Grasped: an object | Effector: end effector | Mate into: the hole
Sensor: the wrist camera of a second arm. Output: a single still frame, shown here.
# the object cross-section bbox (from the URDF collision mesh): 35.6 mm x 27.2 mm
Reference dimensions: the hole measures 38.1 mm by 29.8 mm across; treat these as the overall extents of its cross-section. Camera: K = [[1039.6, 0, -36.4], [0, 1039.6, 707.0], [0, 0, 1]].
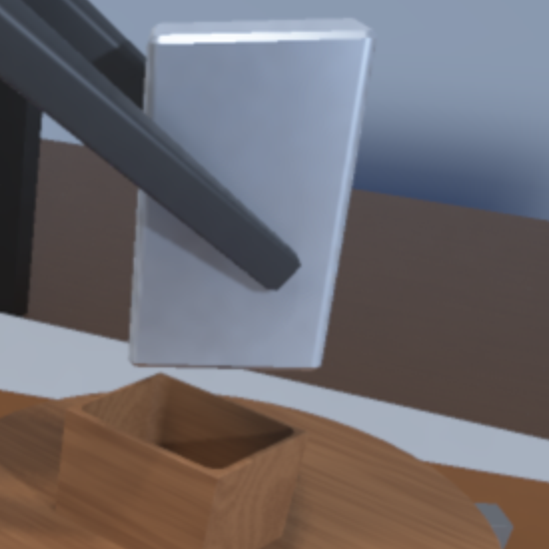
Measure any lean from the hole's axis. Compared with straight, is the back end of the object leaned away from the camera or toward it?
Away from the camera
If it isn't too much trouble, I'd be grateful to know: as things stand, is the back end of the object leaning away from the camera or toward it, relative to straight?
Away
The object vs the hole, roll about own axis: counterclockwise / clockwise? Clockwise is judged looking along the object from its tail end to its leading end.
counterclockwise
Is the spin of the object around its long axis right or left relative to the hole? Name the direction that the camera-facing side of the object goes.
right
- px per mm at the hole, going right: 4.7
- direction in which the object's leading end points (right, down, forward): [0.03, 0.80, 0.60]
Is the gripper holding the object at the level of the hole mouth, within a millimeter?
no
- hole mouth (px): [186, 419]
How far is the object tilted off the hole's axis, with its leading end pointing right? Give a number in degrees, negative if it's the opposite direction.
5
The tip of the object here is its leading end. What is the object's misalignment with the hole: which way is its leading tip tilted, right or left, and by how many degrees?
Right, 5 degrees
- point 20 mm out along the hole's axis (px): [203, 326]
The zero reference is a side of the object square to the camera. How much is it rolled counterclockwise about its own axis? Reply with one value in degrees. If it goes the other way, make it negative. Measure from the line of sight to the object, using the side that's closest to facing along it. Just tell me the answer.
3
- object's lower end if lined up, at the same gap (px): [203, 330]
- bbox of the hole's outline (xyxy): [75, 374, 300, 472]
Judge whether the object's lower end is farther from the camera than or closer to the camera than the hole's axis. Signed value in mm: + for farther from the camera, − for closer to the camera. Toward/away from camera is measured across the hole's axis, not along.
-8
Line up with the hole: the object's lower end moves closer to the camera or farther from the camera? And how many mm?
farther, 8 mm
